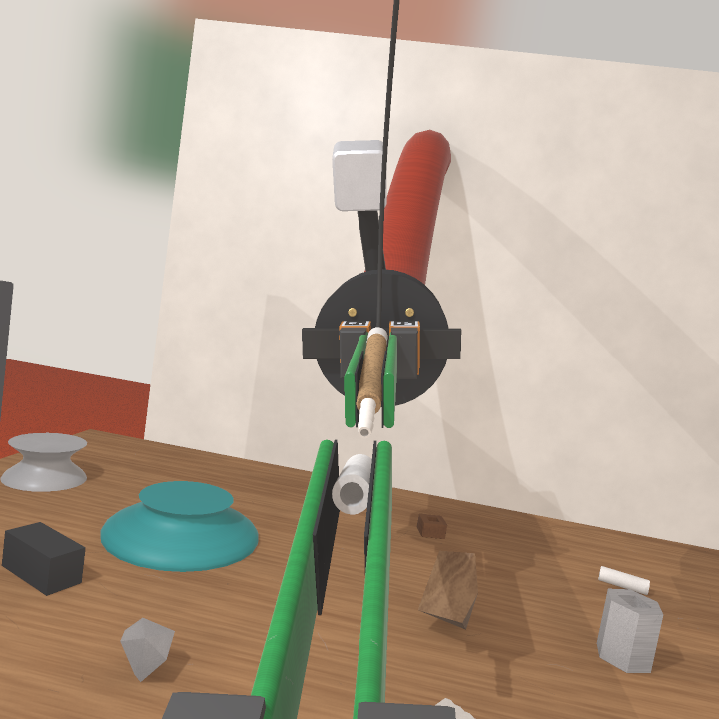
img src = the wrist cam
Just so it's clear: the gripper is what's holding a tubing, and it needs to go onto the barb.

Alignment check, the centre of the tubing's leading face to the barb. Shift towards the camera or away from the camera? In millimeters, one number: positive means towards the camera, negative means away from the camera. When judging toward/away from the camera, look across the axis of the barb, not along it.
+1

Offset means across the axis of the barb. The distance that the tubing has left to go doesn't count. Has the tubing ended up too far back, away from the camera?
Yes

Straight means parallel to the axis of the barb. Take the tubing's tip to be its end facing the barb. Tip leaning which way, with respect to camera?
Away from the camera.

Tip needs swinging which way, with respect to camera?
Toward the camera.

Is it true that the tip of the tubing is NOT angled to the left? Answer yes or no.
yes
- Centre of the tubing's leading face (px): (360, 470)
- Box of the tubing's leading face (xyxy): [344, 454, 376, 487]
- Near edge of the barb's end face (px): (365, 427)
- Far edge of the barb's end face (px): (364, 438)
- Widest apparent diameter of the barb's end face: 13 px
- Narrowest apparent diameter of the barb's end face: 11 px
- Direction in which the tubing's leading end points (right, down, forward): [0.07, 0.00, 1.00]
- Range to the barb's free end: 20.5 cm
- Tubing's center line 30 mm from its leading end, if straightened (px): (352, 531)
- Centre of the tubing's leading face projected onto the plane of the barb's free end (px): (365, 435)
